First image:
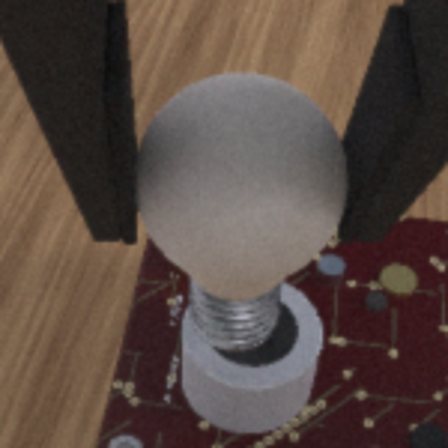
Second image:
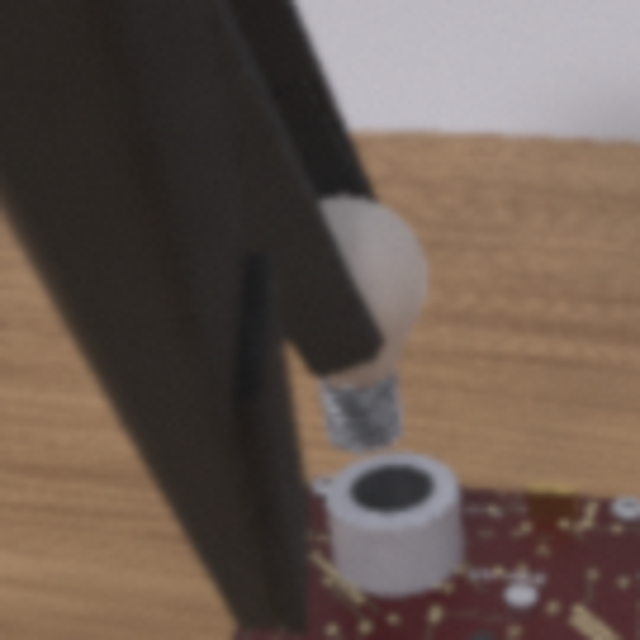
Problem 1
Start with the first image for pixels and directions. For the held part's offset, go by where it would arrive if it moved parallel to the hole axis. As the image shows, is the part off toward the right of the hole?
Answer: No
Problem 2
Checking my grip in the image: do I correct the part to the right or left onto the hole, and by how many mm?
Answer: Right, 3 mm
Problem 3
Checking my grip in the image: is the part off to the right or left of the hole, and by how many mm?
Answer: Left, 3 mm
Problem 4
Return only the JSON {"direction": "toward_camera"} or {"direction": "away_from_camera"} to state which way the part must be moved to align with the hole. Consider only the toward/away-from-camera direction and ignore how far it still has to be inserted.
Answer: {"direction": "away_from_camera"}
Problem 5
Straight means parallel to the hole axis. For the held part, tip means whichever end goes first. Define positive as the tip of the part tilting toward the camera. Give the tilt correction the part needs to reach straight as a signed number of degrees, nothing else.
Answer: 1.8
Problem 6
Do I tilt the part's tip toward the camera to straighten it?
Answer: Yes.
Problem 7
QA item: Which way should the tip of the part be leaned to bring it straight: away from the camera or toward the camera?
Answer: The tip should be leaned 1.8° toward the camera.
